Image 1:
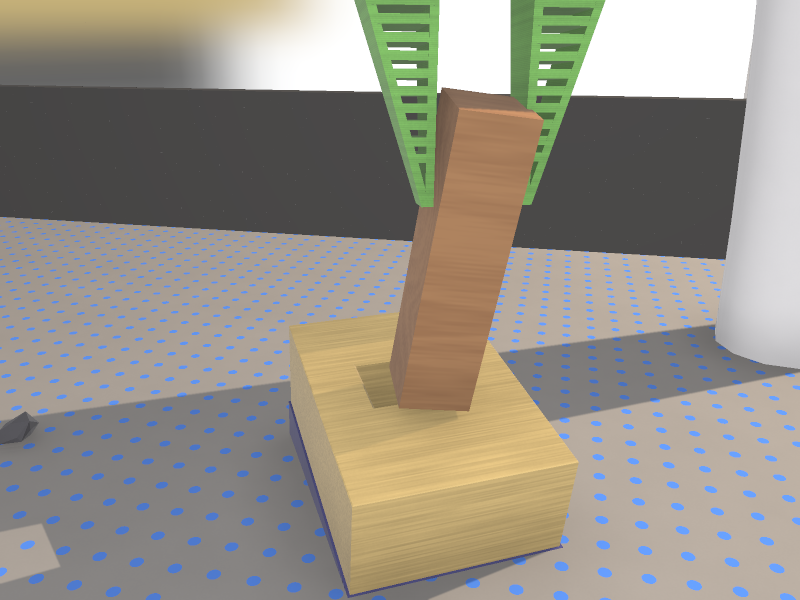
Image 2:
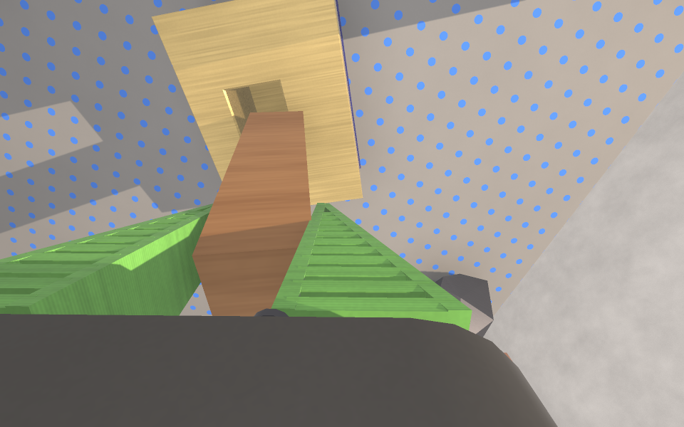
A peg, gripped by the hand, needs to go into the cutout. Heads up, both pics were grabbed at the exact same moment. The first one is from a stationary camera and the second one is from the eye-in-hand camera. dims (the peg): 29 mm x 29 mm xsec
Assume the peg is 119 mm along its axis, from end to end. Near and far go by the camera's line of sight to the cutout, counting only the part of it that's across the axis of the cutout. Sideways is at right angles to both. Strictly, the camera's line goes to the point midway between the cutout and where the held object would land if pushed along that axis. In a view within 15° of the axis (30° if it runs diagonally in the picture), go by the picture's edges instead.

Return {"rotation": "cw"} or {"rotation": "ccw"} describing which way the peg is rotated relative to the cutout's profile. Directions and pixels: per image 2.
{"rotation": "cw"}
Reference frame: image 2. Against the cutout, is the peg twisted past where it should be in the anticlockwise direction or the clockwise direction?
clockwise
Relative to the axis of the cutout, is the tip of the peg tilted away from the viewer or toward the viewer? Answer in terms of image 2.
away
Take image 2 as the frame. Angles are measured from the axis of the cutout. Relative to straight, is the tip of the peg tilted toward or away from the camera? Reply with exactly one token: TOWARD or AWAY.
AWAY
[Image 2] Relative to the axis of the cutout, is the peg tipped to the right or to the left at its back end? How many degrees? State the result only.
right, 5 degrees
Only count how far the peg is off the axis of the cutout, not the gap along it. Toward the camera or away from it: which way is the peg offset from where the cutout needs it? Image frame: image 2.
Away
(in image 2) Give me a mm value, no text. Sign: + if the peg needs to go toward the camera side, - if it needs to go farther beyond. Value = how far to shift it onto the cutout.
4.7
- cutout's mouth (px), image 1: (398, 379)
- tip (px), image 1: (427, 388)
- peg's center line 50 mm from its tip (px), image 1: (451, 282)
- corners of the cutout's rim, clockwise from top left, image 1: (355, 364), (420, 355), (444, 395), (374, 406)
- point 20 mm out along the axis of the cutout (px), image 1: (401, 341)
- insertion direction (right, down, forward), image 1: [-0.05, 0.86, 0.51]
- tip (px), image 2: (279, 137)
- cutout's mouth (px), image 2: (260, 113)
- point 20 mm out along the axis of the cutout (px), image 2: (252, 126)
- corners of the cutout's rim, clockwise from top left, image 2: (224, 90), (278, 81), (292, 135), (243, 143)
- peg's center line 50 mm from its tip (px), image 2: (275, 175)
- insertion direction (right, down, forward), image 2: [-0.01, -0.57, 0.82]
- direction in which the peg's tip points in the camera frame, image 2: [-0.12, -0.55, 0.83]
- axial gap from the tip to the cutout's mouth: 3.9 mm
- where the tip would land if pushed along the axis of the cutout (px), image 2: (280, 134)
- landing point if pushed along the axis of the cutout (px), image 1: (427, 395)
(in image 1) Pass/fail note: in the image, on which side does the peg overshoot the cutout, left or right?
Right
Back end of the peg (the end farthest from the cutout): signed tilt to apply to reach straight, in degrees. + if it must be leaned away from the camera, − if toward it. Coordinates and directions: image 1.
-3°
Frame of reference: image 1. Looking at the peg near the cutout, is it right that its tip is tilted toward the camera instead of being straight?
Yes
